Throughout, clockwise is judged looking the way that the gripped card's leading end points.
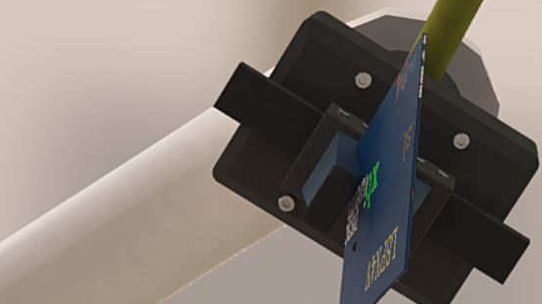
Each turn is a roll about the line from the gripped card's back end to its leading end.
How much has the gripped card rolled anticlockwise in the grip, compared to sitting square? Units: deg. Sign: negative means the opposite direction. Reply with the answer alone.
-25
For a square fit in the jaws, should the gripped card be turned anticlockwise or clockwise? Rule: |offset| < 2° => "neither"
anticlockwise
